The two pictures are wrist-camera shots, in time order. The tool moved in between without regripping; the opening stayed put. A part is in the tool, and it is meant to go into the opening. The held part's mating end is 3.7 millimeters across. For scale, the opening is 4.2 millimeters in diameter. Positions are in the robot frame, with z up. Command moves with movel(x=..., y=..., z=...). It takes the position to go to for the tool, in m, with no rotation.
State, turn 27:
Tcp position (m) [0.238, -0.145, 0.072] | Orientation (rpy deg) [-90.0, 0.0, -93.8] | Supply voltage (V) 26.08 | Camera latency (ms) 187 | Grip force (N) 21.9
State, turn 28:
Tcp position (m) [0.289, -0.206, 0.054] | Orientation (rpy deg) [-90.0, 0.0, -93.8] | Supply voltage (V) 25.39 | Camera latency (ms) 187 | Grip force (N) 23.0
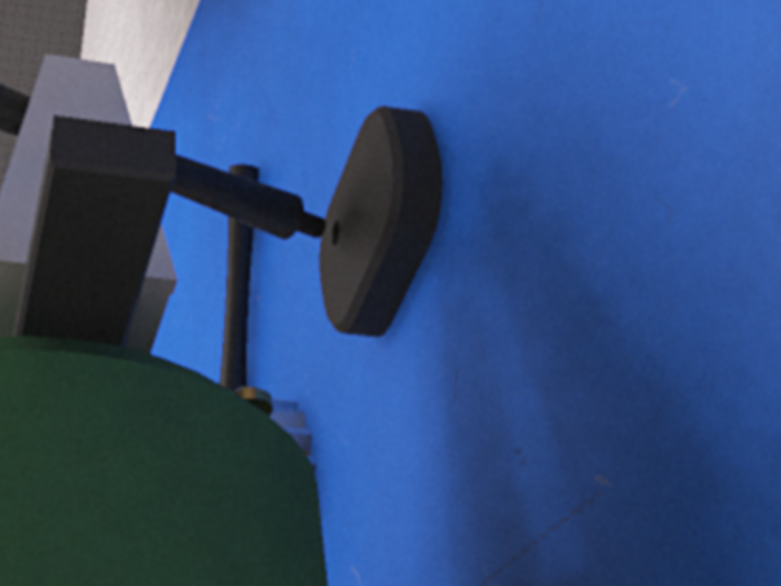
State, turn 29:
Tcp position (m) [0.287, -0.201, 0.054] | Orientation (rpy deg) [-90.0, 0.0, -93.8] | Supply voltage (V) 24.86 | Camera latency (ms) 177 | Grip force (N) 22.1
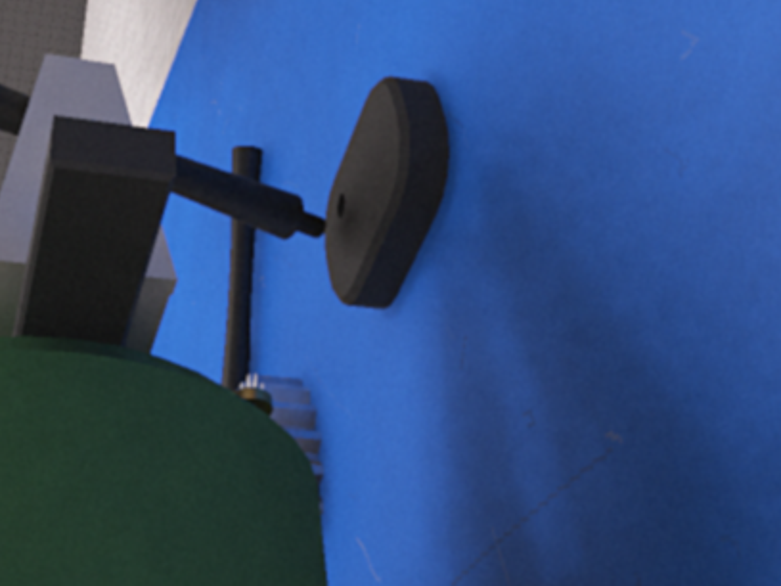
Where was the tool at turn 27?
[0.238, -0.145, 0.072]
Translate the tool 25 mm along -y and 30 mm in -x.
movel(x=0.257, y=-0.226, z=0.054)
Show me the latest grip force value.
22.1 N
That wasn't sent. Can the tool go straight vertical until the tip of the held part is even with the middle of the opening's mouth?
movel(x=0.287, y=-0.201, z=0.051)
